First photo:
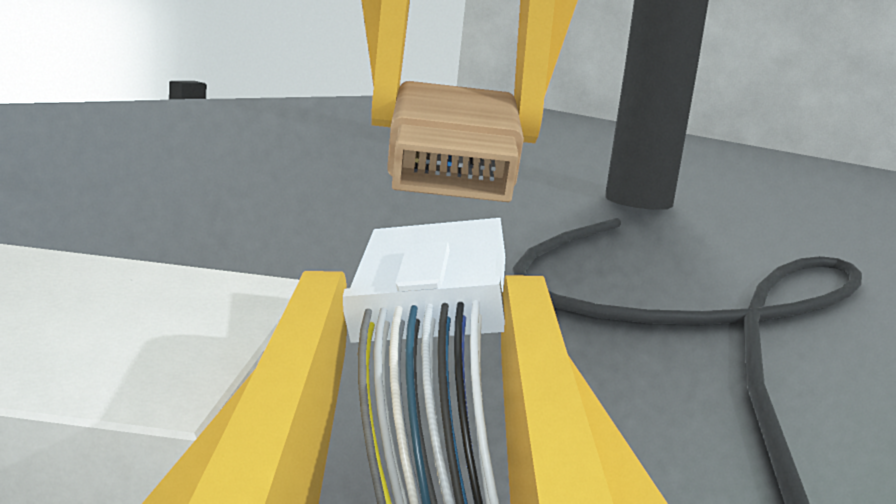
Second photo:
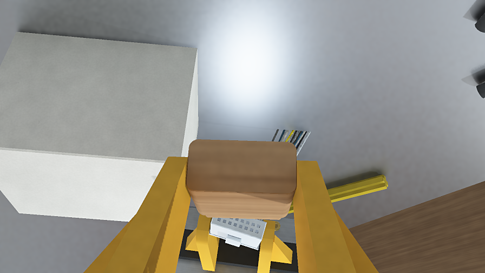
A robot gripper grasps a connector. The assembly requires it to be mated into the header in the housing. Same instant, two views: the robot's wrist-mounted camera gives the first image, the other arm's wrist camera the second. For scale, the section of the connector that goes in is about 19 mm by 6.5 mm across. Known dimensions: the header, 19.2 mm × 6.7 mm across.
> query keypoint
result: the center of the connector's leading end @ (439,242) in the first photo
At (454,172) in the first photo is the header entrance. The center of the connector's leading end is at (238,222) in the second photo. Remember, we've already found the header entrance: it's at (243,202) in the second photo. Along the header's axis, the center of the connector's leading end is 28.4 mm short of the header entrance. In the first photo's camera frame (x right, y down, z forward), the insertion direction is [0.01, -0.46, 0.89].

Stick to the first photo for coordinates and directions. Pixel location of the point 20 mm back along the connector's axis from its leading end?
(423,310)

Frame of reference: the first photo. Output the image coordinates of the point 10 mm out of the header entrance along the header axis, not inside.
(454,195)

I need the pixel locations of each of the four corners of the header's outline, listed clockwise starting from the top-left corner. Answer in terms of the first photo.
(403,149), (510,161), (504,195), (399,184)

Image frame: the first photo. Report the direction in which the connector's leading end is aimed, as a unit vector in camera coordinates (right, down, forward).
[0.10, -0.45, 0.89]

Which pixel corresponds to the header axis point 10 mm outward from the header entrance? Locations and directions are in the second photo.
(244,210)

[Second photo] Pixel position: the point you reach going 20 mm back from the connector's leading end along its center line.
(235,233)

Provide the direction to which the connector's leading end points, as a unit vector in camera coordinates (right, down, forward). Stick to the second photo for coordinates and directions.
[0.07, -0.38, -0.92]

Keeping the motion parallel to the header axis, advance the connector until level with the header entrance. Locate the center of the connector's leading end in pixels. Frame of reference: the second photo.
(236,202)

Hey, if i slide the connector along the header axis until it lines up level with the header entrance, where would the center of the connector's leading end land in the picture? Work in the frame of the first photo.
(442,171)

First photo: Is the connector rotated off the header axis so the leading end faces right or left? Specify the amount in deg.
right, 4.9°

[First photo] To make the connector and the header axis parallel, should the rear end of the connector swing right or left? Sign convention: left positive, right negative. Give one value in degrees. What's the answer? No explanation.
-4.9

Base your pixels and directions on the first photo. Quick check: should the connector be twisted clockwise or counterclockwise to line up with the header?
clockwise

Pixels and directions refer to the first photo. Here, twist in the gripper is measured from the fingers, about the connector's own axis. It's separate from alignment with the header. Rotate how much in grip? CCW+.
-9.4°

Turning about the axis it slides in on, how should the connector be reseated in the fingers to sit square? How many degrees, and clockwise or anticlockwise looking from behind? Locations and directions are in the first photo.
9.4 degrees clockwise

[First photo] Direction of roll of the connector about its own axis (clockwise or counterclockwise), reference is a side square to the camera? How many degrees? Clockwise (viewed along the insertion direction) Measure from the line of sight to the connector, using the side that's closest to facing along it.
counterclockwise, 20.3°

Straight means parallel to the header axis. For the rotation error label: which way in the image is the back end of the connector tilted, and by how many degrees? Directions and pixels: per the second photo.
Left, 4.9°

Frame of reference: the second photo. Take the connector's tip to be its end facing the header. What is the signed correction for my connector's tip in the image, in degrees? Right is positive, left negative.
-4.9°
